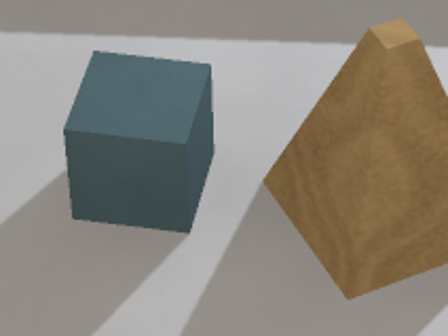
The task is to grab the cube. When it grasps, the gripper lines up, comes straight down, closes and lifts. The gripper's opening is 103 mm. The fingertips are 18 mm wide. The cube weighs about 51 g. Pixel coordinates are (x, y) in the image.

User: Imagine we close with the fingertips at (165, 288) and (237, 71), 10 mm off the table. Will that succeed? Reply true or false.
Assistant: true
